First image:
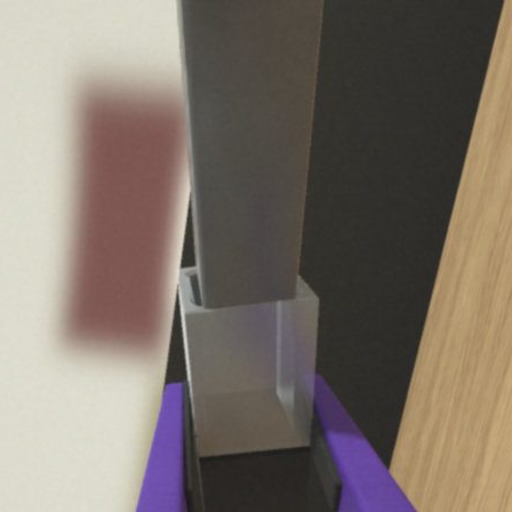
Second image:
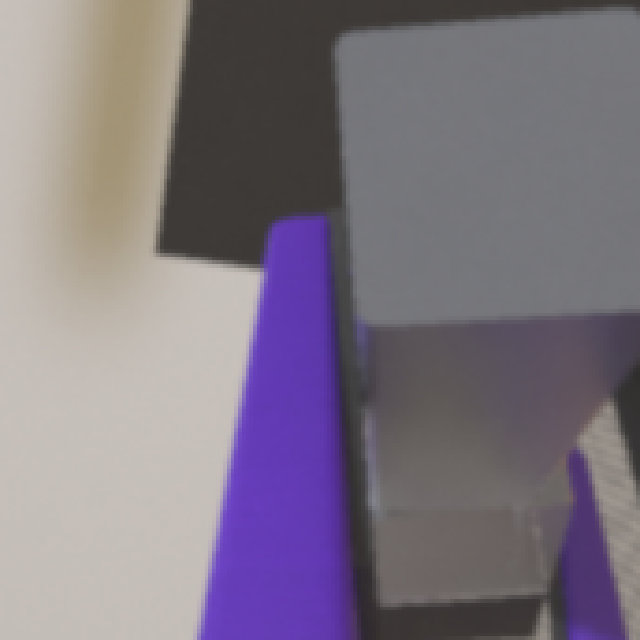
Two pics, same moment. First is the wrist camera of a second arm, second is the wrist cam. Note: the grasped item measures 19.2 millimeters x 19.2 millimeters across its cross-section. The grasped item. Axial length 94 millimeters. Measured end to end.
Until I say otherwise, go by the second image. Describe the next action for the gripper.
Tilt the grasped item's back end 11 deg away from the camera, pivoting on its tip. Shift the grasped item 4.0 mm away from the camera. Then slide it straight in.
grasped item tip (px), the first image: (242, 278)
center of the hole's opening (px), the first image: (238, 280)
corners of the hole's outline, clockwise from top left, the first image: (188, 270), (274, 260), (300, 293), (196, 305)
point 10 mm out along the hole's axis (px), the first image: (237, 238)
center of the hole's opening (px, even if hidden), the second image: (439, 402)
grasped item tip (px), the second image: (444, 427)
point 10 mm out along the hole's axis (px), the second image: (440, 370)
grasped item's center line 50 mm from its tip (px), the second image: (466, 332)
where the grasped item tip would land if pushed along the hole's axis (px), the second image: (444, 433)
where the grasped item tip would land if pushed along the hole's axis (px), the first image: (242, 287)
